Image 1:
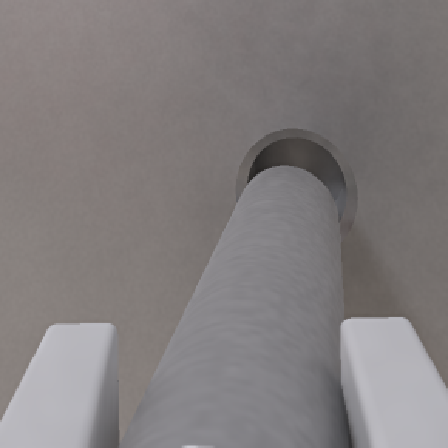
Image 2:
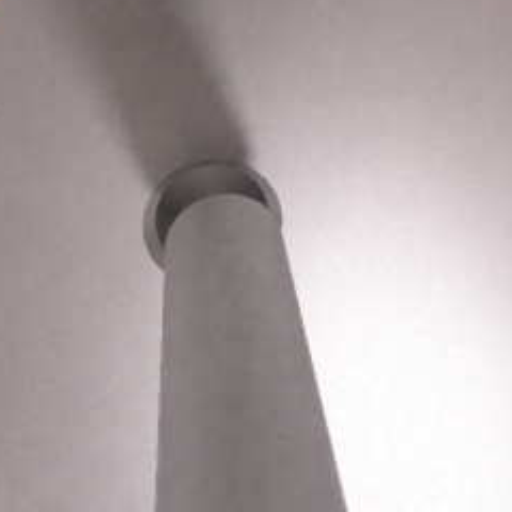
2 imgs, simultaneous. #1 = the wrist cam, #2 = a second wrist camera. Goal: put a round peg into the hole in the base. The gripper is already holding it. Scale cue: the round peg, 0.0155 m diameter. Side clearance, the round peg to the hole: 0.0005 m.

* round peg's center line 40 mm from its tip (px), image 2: (249, 495)
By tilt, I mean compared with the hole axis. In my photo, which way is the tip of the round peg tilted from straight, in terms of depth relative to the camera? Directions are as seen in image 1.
Away from the camera
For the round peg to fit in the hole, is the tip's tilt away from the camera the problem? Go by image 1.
Yes
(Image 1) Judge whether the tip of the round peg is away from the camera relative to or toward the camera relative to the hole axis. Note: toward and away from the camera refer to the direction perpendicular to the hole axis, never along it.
away
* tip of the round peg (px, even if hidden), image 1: (288, 217)
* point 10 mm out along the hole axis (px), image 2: (216, 261)
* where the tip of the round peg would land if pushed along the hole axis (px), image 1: (290, 203)
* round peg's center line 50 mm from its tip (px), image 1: (253, 392)
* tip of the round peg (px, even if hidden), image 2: (224, 239)
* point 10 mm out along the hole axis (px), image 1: (292, 213)
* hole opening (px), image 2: (213, 224)
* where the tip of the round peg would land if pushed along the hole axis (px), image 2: (221, 215)
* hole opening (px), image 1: (295, 193)
